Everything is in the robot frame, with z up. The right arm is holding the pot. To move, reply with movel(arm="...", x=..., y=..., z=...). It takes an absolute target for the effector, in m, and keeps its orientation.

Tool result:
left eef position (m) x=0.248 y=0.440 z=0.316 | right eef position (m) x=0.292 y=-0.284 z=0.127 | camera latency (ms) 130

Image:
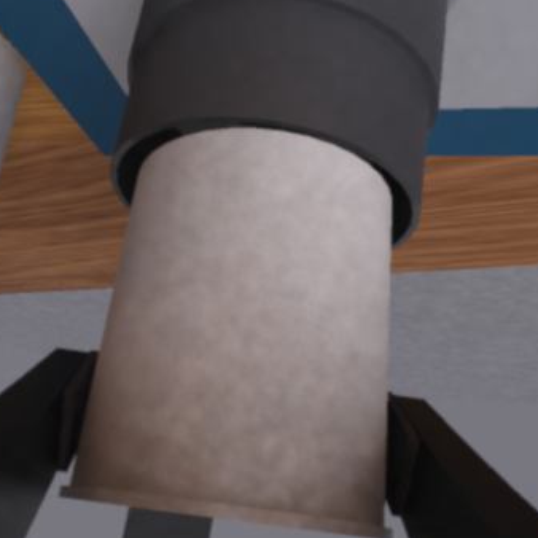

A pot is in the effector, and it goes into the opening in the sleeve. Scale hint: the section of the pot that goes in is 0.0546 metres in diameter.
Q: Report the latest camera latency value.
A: 130 ms

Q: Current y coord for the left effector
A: 0.440

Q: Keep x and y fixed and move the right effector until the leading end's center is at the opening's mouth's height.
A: movel(arm="right", x=0.292, y=-0.284, z=0.124)

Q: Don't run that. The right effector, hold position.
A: movel(arm="right", x=0.292, y=-0.284, z=0.127)
